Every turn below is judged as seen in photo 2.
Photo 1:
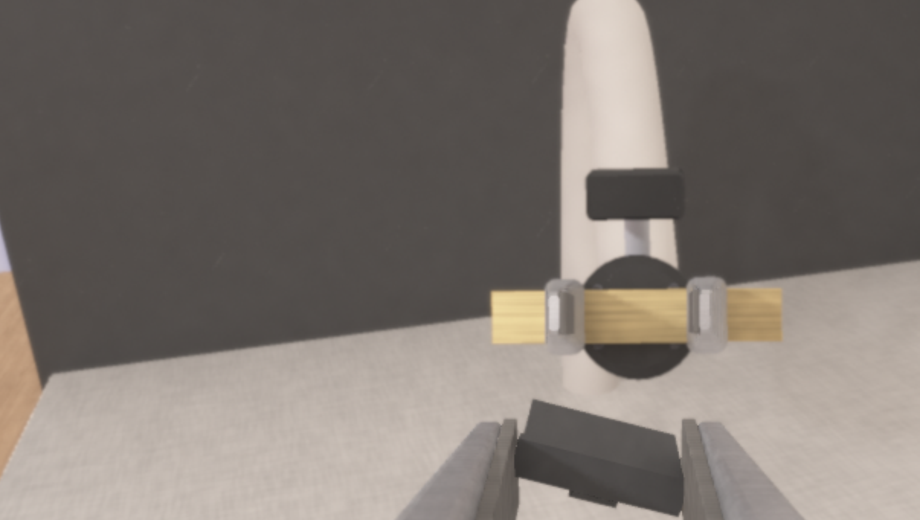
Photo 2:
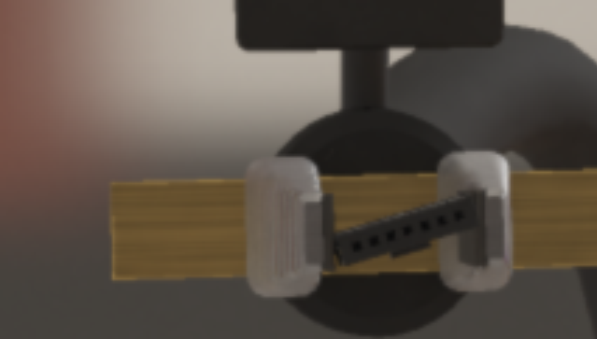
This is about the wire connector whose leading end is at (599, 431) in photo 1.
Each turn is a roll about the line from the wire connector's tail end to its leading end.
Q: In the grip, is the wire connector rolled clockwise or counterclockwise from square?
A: Counterclockwise
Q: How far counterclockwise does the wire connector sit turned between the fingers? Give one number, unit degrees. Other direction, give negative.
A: 15.2
